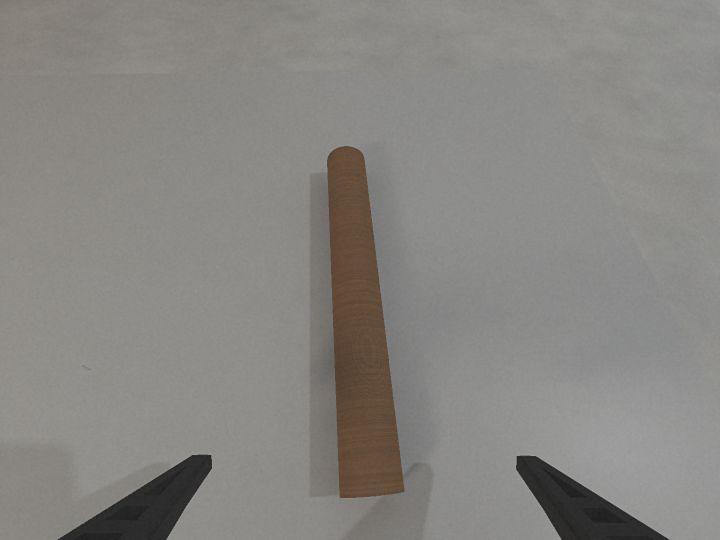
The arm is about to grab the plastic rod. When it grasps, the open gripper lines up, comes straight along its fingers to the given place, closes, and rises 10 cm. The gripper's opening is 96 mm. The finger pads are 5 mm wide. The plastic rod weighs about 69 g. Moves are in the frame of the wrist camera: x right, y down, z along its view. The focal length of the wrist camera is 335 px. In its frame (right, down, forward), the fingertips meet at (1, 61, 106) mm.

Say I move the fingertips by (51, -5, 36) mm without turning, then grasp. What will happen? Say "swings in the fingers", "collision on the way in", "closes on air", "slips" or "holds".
collision on the way in

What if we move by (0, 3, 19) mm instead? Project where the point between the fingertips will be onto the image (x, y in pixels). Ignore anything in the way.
(362, 441)

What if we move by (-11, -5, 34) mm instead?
(336, 402)

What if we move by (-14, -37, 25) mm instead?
(326, 331)
